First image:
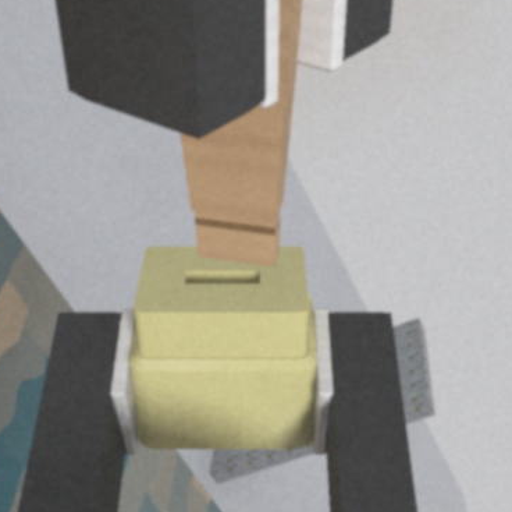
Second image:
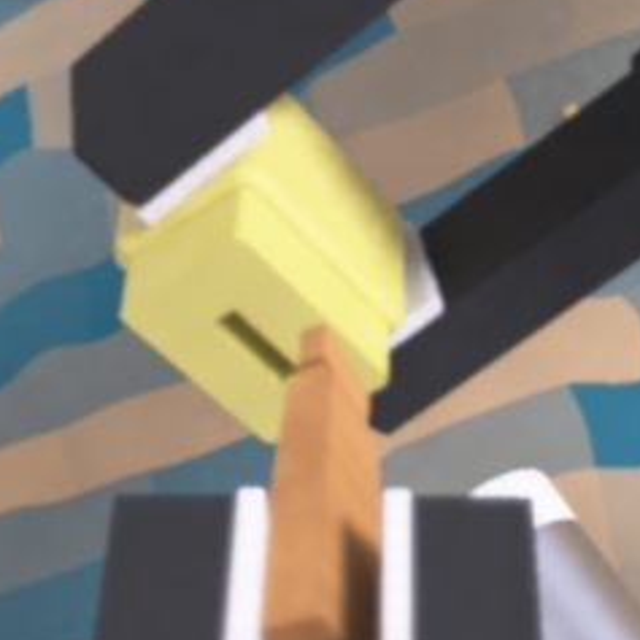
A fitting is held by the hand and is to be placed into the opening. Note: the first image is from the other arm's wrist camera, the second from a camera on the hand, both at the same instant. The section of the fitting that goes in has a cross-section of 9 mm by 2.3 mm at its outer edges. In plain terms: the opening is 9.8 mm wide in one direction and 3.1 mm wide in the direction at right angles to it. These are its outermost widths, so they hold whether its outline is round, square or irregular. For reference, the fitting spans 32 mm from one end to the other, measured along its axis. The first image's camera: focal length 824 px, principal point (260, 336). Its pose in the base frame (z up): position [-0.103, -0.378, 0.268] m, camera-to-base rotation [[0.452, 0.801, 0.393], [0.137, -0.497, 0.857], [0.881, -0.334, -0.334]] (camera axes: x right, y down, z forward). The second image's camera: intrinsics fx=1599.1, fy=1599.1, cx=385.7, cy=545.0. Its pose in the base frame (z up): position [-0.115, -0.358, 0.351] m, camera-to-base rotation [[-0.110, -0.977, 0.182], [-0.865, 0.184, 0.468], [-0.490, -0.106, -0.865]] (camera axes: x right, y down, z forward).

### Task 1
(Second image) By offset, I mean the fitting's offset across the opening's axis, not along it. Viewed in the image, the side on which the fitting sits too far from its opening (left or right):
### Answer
Right

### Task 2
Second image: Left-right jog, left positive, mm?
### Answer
7.0 mm

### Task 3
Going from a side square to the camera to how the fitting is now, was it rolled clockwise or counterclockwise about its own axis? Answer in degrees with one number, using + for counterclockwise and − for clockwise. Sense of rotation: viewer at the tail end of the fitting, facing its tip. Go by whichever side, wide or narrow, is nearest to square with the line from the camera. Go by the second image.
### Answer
26

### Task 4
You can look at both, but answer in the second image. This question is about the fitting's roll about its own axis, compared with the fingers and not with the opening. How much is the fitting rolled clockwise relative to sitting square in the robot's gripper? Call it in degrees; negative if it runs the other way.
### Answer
-23

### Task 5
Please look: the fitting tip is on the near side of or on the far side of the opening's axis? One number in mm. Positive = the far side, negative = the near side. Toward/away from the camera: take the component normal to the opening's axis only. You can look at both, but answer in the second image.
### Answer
-9.7

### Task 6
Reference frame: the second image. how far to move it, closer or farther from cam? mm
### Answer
farther, 9.7 mm

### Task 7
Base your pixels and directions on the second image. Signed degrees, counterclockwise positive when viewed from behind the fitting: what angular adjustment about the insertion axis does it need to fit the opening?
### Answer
+14

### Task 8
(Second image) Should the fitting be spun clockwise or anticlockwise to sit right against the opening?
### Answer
anticlockwise
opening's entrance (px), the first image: (222, 277)
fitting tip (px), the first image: (238, 256)
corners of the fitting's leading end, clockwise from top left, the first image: (204, 246), (277, 256), (273, 267), (199, 256)
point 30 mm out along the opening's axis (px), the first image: (214, 50)
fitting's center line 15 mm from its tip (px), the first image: (236, 131)
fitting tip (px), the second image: (335, 360)
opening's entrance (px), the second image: (256, 348)
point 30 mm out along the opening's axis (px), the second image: (235, 603)
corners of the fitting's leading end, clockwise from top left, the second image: (302, 329), (325, 322), (366, 390), (343, 396)
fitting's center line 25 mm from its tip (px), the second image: (325, 594)
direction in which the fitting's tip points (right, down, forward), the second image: [0.01, -0.77, 0.63]
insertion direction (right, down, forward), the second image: [0.01, -0.77, 0.63]
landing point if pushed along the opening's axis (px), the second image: (338, 275)
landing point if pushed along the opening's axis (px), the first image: (239, 332)
